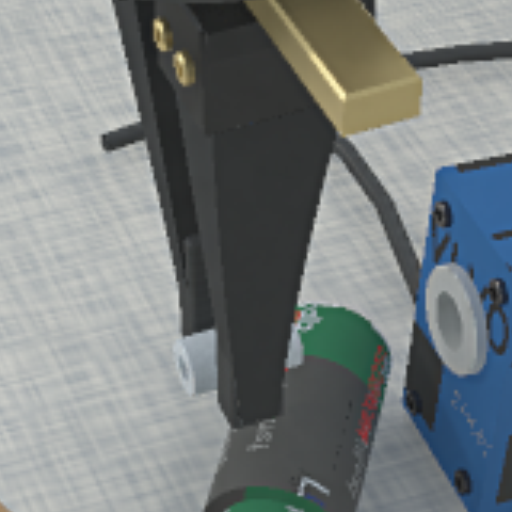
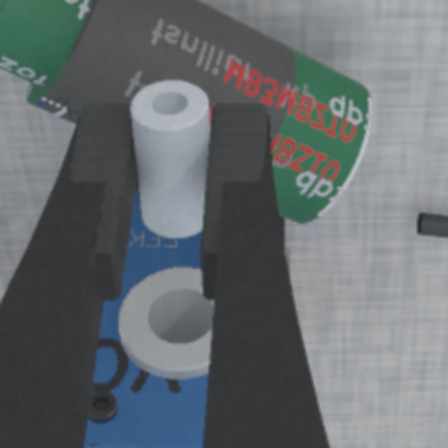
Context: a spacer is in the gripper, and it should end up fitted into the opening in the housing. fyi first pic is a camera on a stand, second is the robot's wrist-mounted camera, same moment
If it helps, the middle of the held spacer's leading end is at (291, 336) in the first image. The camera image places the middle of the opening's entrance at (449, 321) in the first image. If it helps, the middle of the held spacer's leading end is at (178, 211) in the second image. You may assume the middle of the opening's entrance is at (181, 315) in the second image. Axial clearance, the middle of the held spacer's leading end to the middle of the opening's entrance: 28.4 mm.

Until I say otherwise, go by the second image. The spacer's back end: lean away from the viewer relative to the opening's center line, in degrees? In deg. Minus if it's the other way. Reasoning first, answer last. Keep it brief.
If it were straight, the spacer would be seen about 41° from end-on
It's seen about 45° from end-on
Its back end leans 45 - 41 = 4° away from the viewer, so its tip points toward the viewer
Answer: 4
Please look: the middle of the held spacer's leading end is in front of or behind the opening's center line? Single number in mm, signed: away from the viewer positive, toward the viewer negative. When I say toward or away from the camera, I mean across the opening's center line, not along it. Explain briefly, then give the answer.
The second image: tip at (178, 211), opening at (181, 315)
The first image: tip at (291, 336), opening at (449, 321)
Let g be the gap along the axis, d the offset away from the second image's camera, and s the offset to the right in the second image
s ≈ 0.5 mm
In the second image it looks 13.7 mm out along the axis: 0.58 g + 0.81 d = 13.7
In the first image it looks 25.5 mm out along the axis: 0.92 g + 0.24 d + 0.3 s = 25.5
Solving: g = 28.5 mm, d = -3.5 mm
Answer: -3.5
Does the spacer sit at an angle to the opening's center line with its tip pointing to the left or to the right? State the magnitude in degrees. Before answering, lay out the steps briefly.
Tip at (178, 211)
10 mm back along its center line: (174, 156)
If it were straight, that would be at (175, 160)
The difference has a component of 1.2 px to the left
At about 7.81 px/mm, that's 1.2 / 7.81 = 0.2 mm
Its back end leans asin(0.2 / 10) = 1° that way, so its tip points to the right
Answer: Right, 1°
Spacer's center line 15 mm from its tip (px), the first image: (205, 361)
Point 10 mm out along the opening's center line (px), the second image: (178, 275)
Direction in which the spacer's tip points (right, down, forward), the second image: [0.00, 0.79, 0.61]
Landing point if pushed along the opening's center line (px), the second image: (185, 335)
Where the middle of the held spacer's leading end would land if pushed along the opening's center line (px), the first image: (449, 301)
